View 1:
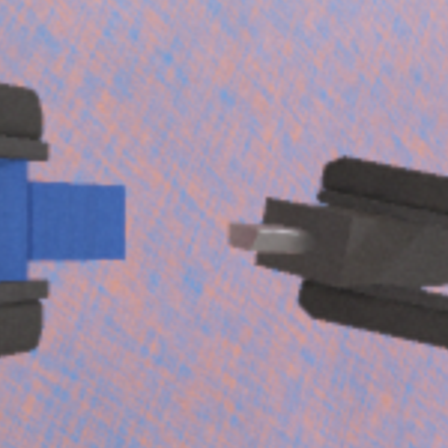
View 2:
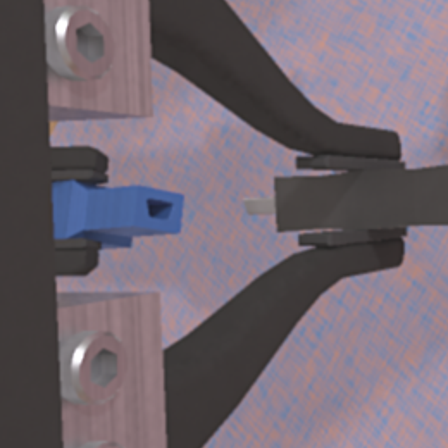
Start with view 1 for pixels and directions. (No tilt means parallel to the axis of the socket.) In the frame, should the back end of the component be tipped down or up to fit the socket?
up
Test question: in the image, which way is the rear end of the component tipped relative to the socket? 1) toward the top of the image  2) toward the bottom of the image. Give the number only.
2
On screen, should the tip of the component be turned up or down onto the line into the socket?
down
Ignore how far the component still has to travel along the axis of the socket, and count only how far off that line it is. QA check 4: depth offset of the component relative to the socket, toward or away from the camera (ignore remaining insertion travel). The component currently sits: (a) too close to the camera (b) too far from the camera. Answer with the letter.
a
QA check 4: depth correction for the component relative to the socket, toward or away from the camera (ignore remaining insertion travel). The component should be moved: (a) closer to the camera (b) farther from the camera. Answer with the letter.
b
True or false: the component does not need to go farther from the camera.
False
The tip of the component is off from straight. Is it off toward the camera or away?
away
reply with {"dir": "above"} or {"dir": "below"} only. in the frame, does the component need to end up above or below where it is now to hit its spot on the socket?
{"dir": "above"}
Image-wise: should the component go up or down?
Up
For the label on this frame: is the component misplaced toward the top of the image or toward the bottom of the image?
Bottom
